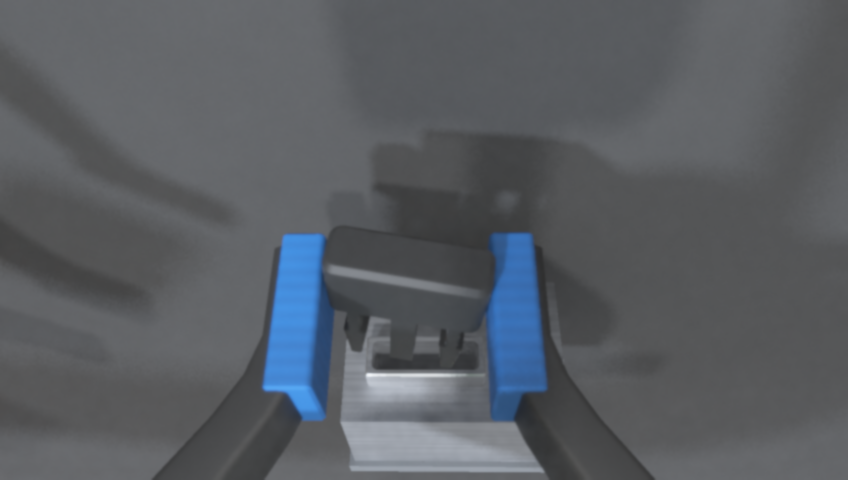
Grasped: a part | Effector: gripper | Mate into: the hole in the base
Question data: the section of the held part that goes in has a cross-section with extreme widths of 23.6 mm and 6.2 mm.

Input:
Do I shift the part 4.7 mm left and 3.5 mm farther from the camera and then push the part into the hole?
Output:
No. That move goes the wrong way. Tilt the part's back end 4 degrees left and 4 degrees farther from the camera, pivoting on its tip. Roll it 9 degrees counterclockwise, as seen from its back end. Move the part 4.7 mm right and 3.5 mm farther from the camera. Then guide it straight in.
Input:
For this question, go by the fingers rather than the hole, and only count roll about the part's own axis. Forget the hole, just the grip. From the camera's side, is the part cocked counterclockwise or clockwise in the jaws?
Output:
clockwise
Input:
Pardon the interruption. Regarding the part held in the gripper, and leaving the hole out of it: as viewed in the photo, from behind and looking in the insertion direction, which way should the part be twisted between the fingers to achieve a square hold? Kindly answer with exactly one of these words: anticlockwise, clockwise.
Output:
anticlockwise
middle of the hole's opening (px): [425, 355]
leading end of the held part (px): [403, 346]
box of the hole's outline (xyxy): [371, 341, 479, 370]
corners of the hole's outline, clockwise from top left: [372, 341], [478, 341], [479, 370], [371, 369]
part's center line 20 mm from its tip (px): [406, 306]
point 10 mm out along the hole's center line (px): [424, 336]
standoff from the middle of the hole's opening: 13.5 mm
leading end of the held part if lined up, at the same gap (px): [424, 329]
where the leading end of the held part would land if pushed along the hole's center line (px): [405, 371]
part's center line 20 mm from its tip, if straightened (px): [398, 300]
